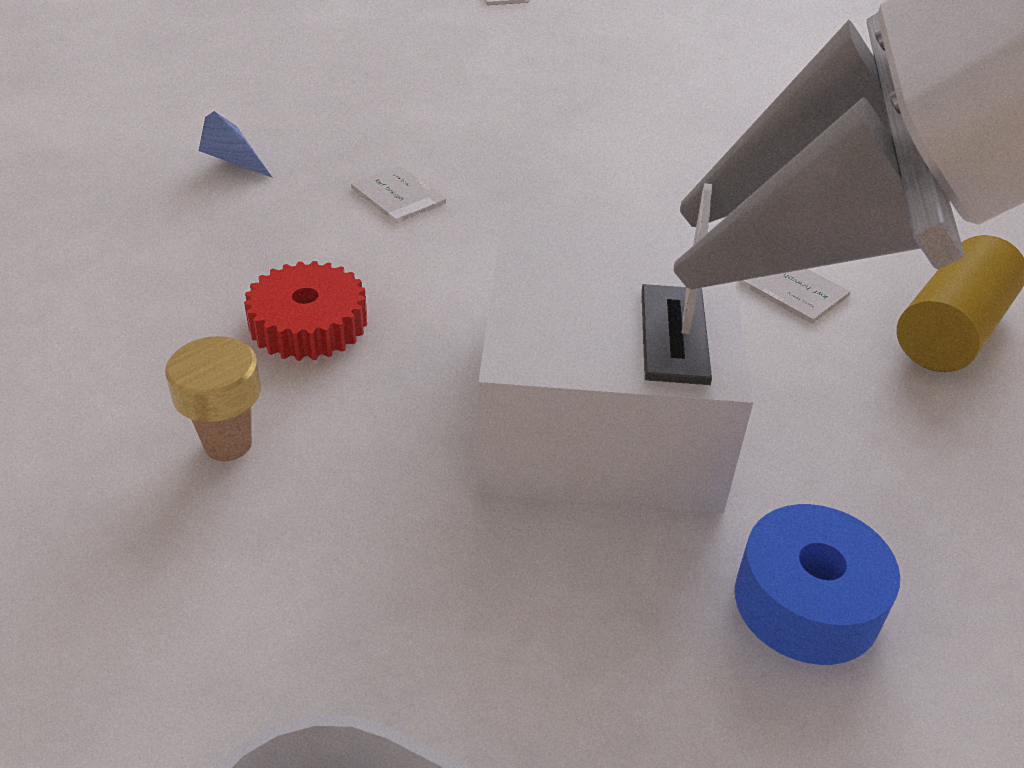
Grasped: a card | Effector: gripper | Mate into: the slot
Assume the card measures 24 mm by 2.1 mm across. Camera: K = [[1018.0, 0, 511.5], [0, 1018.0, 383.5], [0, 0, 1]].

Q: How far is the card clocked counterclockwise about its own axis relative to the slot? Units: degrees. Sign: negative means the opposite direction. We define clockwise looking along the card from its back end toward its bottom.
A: -6
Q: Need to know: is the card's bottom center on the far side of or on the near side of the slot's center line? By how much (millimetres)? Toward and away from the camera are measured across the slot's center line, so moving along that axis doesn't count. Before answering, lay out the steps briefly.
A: Bottom at (688, 303), slot at (675, 327)
Gap along the axis ≈ 2.9 mm
Pushed straight in, it lands at (686, 312)
Its miss has a component of 17.4 px to the far side
Scale that way ≈ 2.22 px/mm
Offset = 17.4 / 2.22 = 7.8 mm
Answer: Far side, 7.8 mm
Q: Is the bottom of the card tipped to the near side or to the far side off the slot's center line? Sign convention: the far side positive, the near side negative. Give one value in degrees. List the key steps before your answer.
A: If it were straight, the card would be seen about 53° from end-on
It's seen about 47° from end-on
Its back end leans 53 - 47 = 6° to the near side, so its bottom points to the far side
Answer: 6
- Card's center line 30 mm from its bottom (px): (704, 218)
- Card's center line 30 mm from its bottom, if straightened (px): (706, 211)
